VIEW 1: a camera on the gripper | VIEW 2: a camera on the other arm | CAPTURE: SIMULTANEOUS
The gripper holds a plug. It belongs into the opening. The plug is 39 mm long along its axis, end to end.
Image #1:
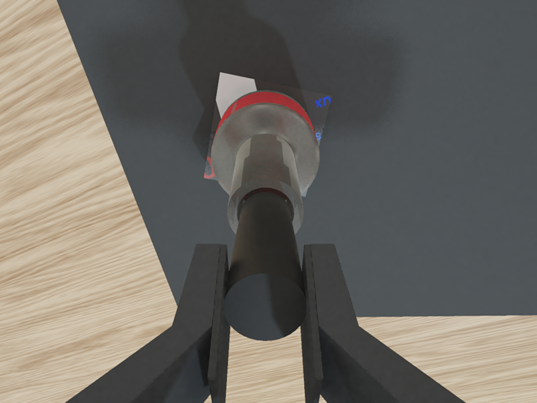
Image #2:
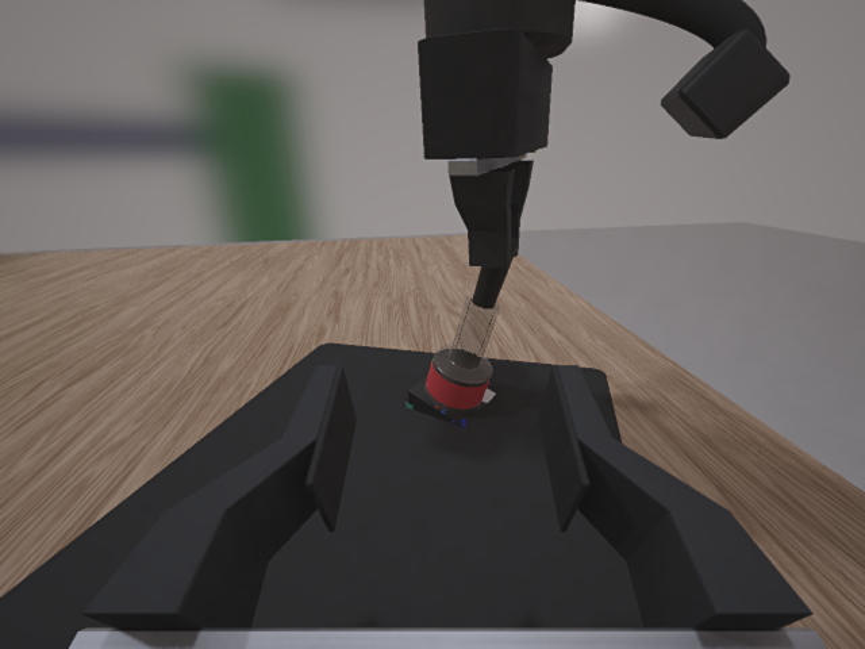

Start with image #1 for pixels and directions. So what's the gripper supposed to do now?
It's lined up and straight, so slide it straight in.
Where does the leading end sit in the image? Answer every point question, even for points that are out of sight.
(265, 214)
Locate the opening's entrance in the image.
(265, 213)
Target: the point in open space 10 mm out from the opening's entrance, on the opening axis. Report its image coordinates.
(265, 232)
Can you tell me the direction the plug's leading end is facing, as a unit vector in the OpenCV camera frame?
[0.00, -0.42, 0.91]
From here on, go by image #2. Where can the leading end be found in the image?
(483, 302)
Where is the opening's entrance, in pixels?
(483, 303)
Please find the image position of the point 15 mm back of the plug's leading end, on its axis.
(491, 279)
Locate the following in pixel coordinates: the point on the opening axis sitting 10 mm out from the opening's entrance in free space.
(488, 287)
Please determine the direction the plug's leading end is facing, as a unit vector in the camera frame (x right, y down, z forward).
[-0.24, 0.82, 0.52]
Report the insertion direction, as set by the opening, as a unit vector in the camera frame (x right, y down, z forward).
[-0.24, 0.82, 0.52]
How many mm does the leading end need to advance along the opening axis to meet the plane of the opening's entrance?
0.2 mm
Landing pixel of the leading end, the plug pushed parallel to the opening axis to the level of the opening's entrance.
(483, 303)
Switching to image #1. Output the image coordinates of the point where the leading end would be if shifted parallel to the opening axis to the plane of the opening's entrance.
(265, 214)
